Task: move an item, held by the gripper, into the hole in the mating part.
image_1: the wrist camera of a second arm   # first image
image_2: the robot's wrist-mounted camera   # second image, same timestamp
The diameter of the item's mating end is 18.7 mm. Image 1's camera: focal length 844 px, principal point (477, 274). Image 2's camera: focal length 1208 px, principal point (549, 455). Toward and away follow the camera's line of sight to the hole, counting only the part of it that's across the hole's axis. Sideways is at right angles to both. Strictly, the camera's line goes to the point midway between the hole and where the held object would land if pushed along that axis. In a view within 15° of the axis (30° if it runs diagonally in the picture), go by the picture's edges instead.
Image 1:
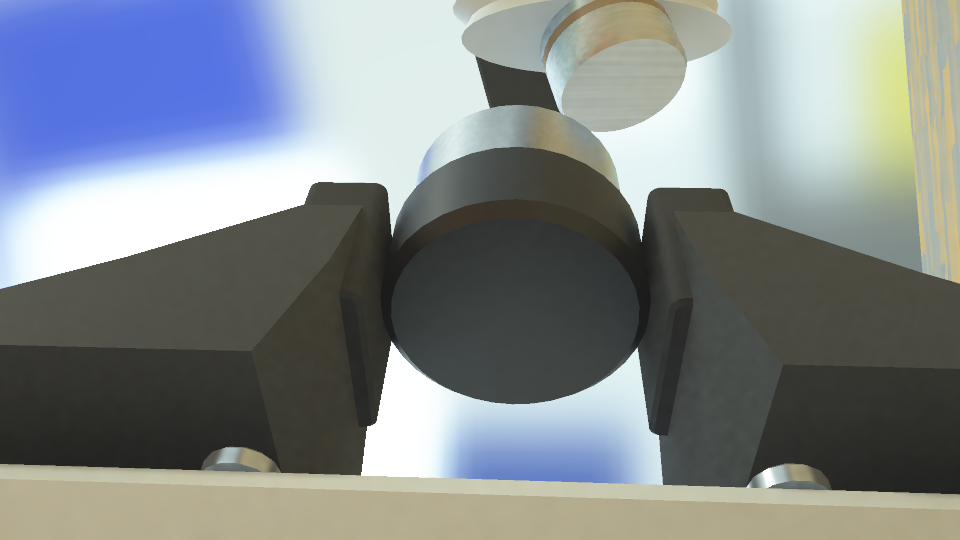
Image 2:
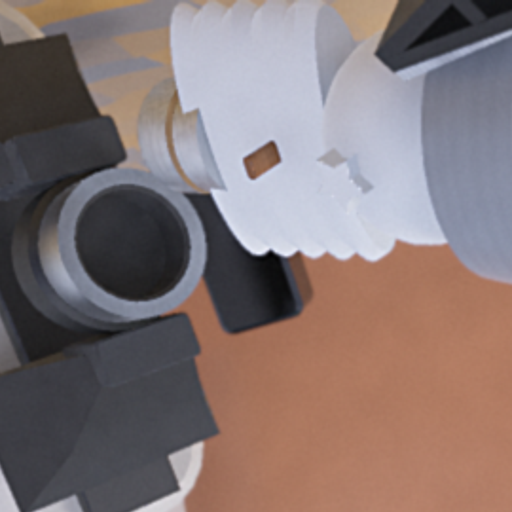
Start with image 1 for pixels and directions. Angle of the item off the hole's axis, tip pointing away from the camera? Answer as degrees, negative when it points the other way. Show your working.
Tip at (623, 88)
10 mm back along its center line: (602, 38)
If it were straight, that would be at (617, 57)
The difference has a component of 23.5 px toward the camera
At about 6.45 px/mm, that's 23.5 / 6.45 = 3.6 mm
Its tail end leans asin(3.6 / 10) = 21° that way, so its tip points away from the camera
Final answer: 21

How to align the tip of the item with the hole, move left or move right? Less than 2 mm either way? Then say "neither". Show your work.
Tip at (623, 88), hole at (516, 196)
Gap along the axis ≈ 15.9 mm
Pushed straight in, it lands at (634, 146)
Its miss has a component of 121.4 px right
Scale that way ≈ 7.94 px/mm
Offset = 121.4 / 7.94 = 15.3 mm
Final answer: Left

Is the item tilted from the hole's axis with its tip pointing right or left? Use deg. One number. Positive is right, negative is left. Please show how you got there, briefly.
Tip at (623, 88)
10 mm back along its center line: (602, 38)
If it were straight, that would be at (617, 57)
The difference has a component of 14.2 px left
At about 6.95 px/mm, that's 14.2 / 6.95 = 2.0 mm
Its tail end leans asin(2.0 / 10) = 12° that way, so its tip points right
Final answer: 12

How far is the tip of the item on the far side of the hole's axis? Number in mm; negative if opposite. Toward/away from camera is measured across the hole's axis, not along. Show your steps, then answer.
Tip at (623, 88), hole at (516, 196)
Gap along the axis ≈ 15.9 mm
Pushed straight in, it lands at (634, 146)
Its miss has a component of 38.8 px toward the camera
Scale that way ≈ 6.72 px/mm
Offset = 38.8 / 6.72 = 5.8 mm
Final answer: -5.8
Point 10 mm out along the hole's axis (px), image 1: (517, 156)
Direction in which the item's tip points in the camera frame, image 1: [0.21, 0.84, -0.51]
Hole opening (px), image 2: (134, 243)
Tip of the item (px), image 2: (177, 135)
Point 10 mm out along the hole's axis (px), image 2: (155, 236)
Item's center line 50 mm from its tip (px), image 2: (427, 134)
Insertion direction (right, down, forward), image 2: [-0.62, -0.02, 0.78]
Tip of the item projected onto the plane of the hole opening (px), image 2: (143, 152)

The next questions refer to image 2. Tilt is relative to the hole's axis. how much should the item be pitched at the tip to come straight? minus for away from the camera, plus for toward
-19°

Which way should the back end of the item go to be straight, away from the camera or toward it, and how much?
Toward the camera, 19 degrees.

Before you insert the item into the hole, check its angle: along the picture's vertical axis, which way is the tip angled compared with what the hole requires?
Up

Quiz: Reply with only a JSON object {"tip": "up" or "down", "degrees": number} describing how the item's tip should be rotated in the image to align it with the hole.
{"tip": "down", "degrees": 16}
